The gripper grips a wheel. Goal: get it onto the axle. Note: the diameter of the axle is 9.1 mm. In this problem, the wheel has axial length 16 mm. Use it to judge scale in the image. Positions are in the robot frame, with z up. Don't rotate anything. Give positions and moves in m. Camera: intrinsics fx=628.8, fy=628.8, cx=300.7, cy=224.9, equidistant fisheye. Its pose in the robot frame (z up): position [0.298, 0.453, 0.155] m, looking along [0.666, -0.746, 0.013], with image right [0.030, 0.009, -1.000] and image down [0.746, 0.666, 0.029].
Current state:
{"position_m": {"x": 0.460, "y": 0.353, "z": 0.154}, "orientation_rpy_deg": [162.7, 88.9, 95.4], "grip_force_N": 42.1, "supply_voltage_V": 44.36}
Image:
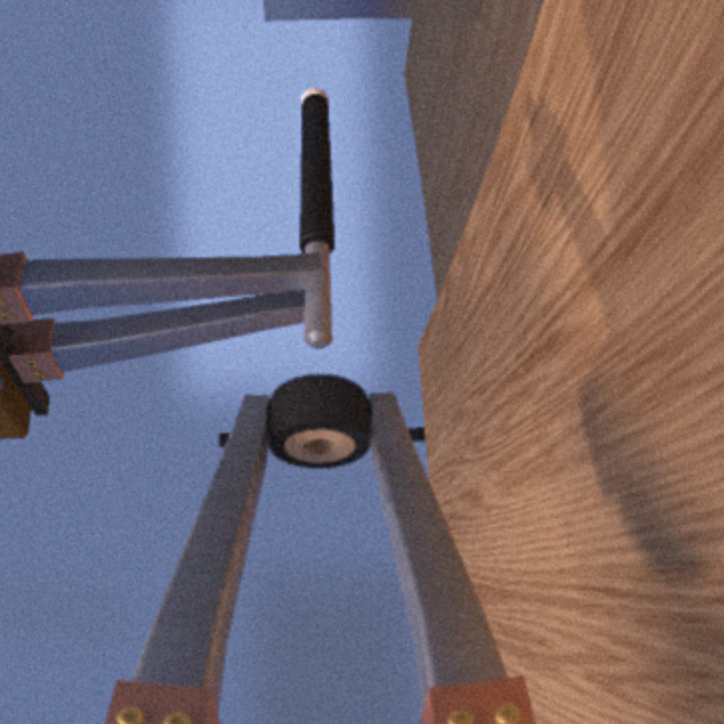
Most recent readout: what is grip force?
42.1 N

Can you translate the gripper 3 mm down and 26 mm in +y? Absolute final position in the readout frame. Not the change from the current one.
{"x": 0.460, "y": 0.379, "z": 0.151}

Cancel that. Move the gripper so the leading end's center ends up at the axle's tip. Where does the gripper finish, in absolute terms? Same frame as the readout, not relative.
{"x": 0.460, "y": 0.332, "z": 0.154}
